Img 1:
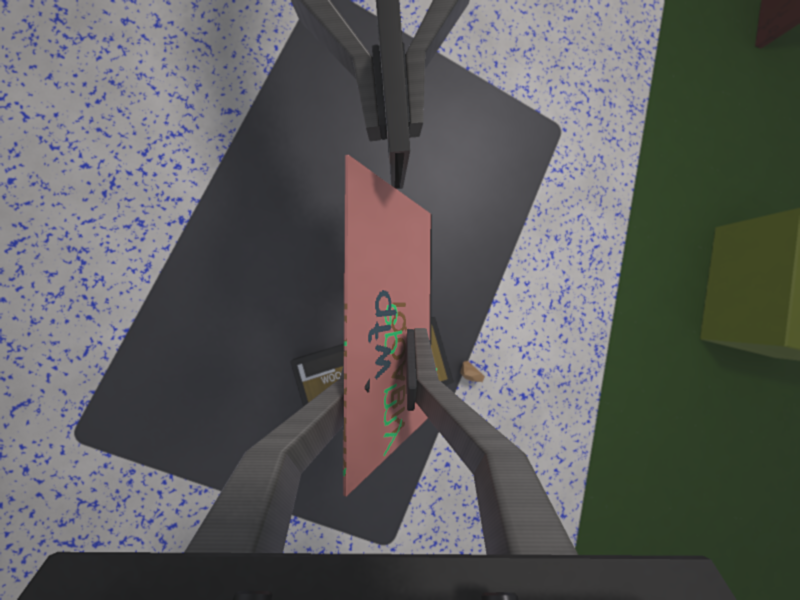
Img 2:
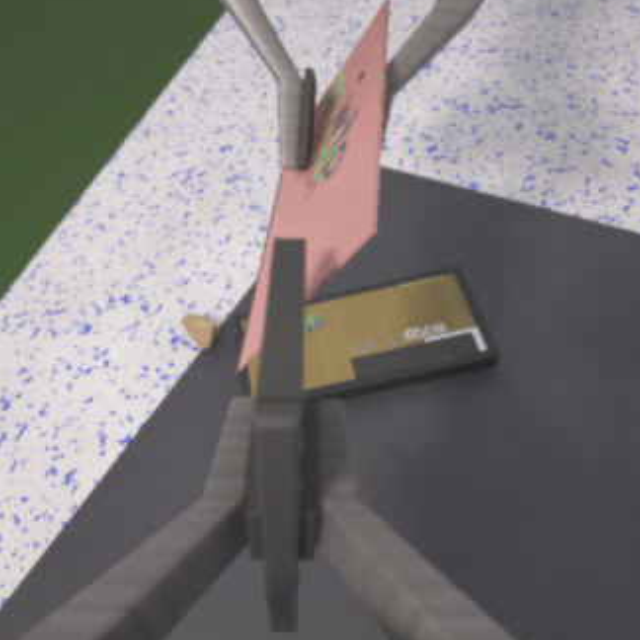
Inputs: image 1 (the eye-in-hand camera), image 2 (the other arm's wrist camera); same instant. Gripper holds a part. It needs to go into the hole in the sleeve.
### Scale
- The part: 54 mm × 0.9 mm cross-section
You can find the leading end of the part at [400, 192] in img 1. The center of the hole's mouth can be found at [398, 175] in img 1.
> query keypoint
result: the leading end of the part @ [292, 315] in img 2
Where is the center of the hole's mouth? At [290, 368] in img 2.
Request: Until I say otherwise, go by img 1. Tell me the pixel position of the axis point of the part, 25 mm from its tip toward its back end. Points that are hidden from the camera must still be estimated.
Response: [399, 266]
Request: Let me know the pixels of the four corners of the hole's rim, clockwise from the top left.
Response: [395, 153], [404, 152], [400, 188], [394, 188]
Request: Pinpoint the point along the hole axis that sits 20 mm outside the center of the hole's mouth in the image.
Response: [403, 232]
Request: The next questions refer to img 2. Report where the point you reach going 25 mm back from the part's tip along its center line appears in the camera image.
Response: [306, 228]
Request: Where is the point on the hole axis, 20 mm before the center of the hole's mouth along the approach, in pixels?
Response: [293, 308]
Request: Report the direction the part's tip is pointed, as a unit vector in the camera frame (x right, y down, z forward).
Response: [-0.11, 0.82, -0.56]
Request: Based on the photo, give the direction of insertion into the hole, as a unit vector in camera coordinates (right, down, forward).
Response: [0.00, 0.67, -0.74]
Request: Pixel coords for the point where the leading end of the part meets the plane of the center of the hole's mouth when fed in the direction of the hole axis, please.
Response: [291, 337]
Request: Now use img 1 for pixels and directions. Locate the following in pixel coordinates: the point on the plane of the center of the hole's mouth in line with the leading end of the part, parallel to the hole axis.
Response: [398, 170]
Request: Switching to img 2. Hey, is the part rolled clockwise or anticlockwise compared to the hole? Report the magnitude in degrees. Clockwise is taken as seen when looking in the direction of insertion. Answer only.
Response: 30° anticlockwise
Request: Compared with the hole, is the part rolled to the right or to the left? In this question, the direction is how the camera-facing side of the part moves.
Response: right
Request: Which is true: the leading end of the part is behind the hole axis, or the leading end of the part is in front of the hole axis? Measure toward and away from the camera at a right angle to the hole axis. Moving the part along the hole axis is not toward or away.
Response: in front
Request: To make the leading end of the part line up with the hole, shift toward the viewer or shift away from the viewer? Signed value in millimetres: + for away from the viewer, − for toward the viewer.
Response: +8
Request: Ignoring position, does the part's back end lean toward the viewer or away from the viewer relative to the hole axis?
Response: toward
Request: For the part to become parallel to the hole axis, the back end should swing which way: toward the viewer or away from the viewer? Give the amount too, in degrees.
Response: 14° away
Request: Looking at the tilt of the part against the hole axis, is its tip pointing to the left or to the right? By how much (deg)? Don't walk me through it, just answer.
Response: 5° left
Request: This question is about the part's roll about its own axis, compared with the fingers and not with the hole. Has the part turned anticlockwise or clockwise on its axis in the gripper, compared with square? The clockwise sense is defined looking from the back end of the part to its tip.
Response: anticlockwise
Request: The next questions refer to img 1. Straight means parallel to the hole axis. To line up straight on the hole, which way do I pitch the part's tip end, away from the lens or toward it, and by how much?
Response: Toward the lens, 14°
